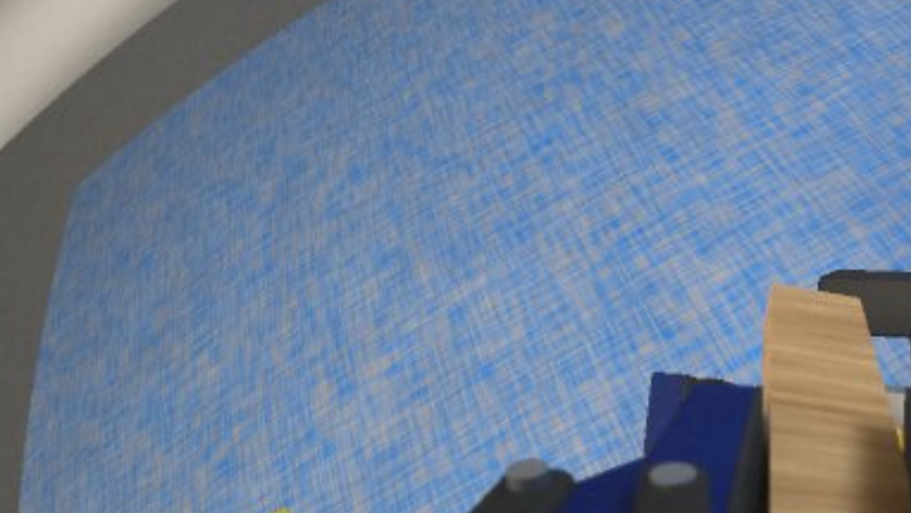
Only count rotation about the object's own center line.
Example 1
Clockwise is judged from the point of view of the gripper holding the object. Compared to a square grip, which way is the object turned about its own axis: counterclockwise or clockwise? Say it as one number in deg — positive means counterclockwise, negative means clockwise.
-11
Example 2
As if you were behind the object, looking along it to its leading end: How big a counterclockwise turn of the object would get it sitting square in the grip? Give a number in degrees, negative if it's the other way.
11
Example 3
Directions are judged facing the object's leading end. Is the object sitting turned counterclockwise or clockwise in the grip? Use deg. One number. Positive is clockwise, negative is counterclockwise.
-11
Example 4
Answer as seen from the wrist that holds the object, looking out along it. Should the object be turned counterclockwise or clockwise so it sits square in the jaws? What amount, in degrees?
Counterclockwise, 11°
